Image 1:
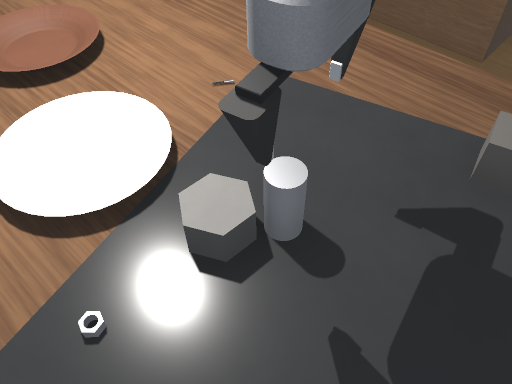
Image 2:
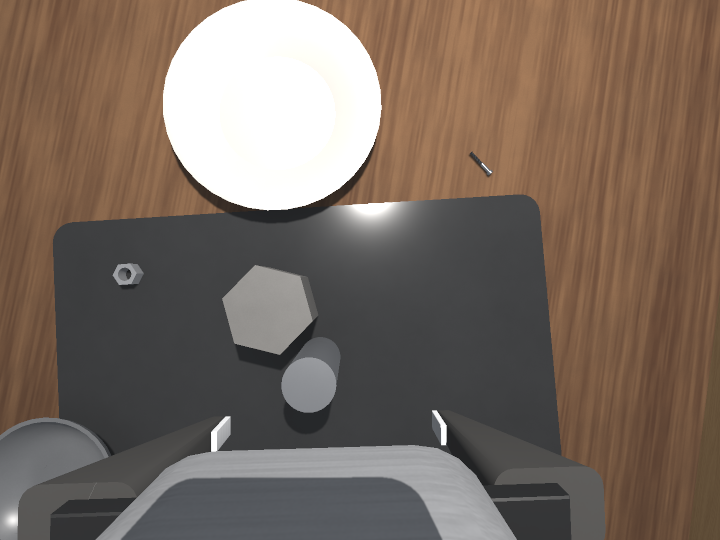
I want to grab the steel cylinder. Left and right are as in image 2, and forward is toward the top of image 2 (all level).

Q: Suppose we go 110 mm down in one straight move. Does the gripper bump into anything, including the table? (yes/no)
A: yes
